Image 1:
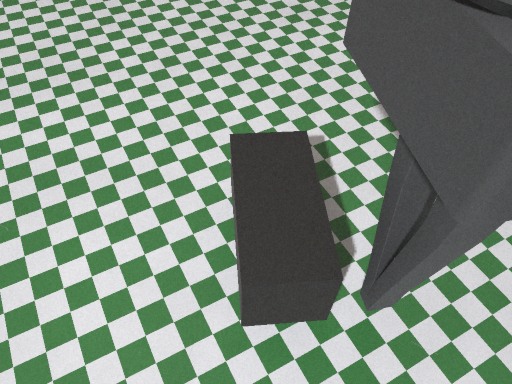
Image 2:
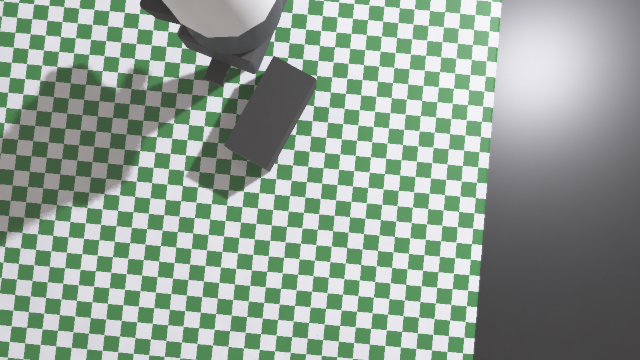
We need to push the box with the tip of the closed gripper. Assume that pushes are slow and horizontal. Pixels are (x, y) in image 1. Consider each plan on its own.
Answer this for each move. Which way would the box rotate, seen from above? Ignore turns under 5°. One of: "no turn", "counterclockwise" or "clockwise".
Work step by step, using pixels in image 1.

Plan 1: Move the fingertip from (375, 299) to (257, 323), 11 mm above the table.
Center of mass: (276, 222)
Looking along the push, its line passes 44 mm left of the center of mass.
Pushing on the left turns it clockwise.
Answer: clockwise

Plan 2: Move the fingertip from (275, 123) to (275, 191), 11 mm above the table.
Center of mass: (276, 222)
The line of the push goes through the center of mass.
That leaves almost no lever to turn it.
Answer: no turn

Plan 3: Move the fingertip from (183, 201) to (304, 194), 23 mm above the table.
Center of mass: (276, 222)
Looking along the push, its line passes 15 mm left of the center of mass.
Pushing on the left turns it clockwise.
Answer: clockwise

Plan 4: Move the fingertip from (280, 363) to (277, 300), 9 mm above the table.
Center of mass: (276, 222)
The line of the push goes through the center of mass.
That leaves almost no lever to turn it.
Answer: no turn

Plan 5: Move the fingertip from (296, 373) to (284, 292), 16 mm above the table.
Center of mass: (276, 222)
The line of the push goes through the center of mass.
That leaves almost no lever to turn it.
Answer: no turn

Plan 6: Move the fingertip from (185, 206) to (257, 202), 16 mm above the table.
Center of mass: (276, 222)
Looking along the push, its line passes 17 mm left of the center of mass.
Pushing on the left turns it clockwise.
Answer: clockwise

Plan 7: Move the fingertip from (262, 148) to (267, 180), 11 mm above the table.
Center of mass: (276, 222)
The line of the push goes through the center of mass.
That leaves almost no lever to turn it.
Answer: no turn

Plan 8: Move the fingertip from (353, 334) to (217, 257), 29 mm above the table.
Center of mass: (276, 222)
Looking along the push, its line passes 35 mm left of the center of mass.
Pushing on the left turns it clockwise.
Answer: clockwise
